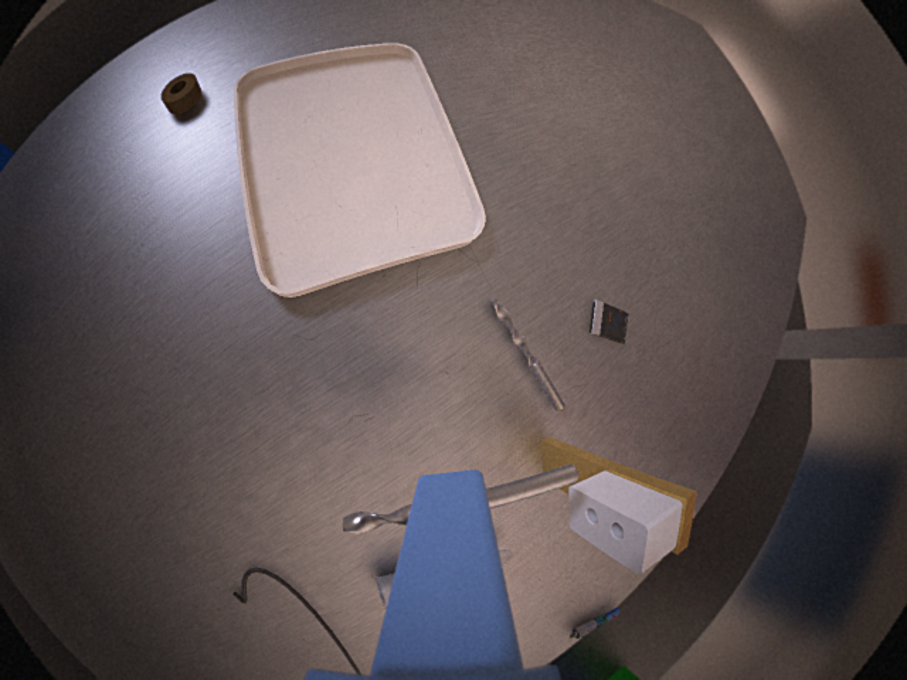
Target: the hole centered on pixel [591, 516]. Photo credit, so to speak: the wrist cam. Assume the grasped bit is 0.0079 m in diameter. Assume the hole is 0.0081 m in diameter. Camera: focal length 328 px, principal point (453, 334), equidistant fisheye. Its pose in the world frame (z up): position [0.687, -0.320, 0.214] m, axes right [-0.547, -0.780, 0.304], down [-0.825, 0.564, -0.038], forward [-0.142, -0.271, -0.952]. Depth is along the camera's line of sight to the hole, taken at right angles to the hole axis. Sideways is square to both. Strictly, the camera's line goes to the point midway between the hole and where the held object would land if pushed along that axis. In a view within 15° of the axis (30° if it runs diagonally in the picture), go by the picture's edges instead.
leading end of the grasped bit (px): (574, 472)
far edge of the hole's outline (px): (587, 517)
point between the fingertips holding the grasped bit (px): (453, 501)
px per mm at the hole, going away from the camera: 1.1
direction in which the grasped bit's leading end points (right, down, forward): [0.97, -0.15, 0.17]
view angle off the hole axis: 58°
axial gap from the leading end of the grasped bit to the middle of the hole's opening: 16.8 mm
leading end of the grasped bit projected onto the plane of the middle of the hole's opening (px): (605, 458)
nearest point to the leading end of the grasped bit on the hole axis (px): (562, 530)
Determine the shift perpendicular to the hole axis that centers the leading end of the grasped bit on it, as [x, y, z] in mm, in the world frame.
[-30.0, 15.1, -9.1]
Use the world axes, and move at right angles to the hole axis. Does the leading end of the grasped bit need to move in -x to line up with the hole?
yes
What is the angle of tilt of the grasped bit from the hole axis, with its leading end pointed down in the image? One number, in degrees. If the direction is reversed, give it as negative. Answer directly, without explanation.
+4
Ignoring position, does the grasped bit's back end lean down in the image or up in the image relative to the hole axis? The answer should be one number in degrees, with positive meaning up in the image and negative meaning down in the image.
+4
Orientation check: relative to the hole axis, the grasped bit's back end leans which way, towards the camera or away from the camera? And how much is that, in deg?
away, 7°
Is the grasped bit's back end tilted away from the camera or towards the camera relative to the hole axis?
away
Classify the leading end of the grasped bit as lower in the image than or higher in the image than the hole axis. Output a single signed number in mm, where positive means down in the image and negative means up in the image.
-21.2
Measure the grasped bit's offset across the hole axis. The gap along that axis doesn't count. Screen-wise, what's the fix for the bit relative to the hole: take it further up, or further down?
Take it further down on the screen.
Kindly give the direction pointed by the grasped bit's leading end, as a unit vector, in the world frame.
[-0.43, -0.89, 0.13]
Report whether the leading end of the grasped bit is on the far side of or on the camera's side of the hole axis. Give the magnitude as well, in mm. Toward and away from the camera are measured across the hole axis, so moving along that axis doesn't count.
camera's side, 27.6 mm
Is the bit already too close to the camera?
Yes
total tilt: 8°
